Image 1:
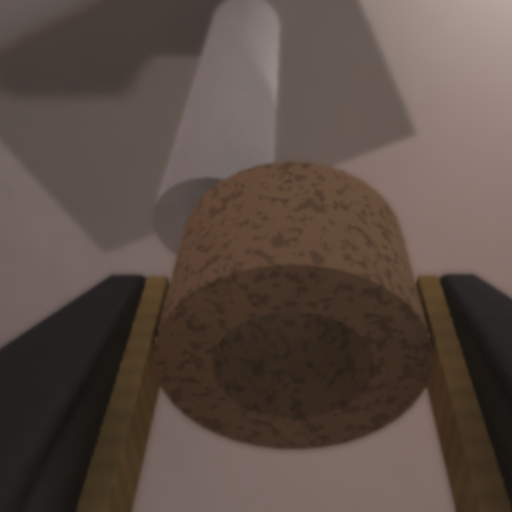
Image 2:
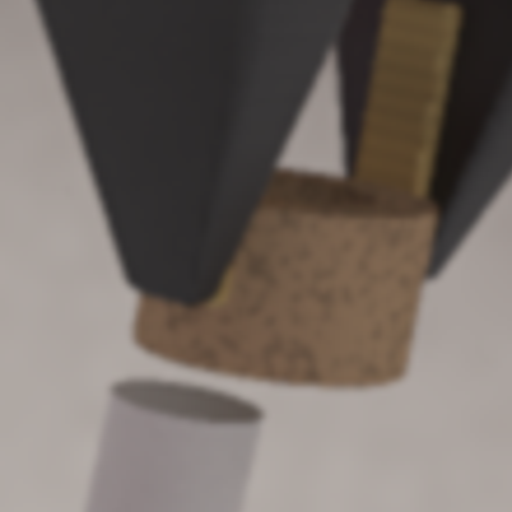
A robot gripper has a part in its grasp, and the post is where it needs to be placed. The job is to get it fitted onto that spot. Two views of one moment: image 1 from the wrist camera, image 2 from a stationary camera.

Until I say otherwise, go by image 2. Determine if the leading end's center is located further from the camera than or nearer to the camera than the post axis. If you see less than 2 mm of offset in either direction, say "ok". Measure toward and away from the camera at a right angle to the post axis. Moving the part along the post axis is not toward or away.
further

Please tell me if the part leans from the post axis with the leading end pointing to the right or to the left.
right

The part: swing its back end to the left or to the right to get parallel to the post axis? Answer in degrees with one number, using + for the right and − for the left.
3

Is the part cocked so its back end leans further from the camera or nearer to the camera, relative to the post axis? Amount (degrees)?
further, 2°

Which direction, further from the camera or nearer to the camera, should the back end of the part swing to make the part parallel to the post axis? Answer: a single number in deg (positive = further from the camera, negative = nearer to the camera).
-2

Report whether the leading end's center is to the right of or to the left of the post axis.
right

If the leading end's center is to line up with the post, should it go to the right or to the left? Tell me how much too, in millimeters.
left, 6 mm
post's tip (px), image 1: (212, 224)
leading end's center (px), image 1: (292, 252)
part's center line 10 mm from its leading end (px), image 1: (292, 326)
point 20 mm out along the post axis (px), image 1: (183, 389)
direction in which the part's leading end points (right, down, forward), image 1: [0.01, -0.49, 0.87]
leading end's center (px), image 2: (267, 357)
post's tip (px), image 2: (187, 401)
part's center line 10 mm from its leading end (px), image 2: (288, 243)
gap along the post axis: 4 mm
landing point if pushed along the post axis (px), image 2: (258, 396)
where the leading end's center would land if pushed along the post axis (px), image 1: (292, 229)
